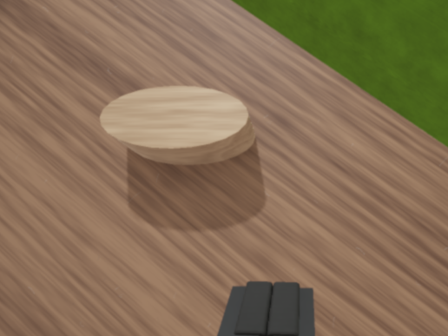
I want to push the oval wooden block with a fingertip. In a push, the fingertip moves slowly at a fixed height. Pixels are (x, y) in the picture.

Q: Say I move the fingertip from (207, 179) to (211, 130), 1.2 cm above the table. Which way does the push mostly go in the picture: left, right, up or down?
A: up

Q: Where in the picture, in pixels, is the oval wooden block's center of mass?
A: (183, 127)

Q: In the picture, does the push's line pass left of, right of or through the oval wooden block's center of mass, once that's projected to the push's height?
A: Right of it

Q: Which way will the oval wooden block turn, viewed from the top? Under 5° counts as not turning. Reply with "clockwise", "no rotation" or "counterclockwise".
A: counterclockwise
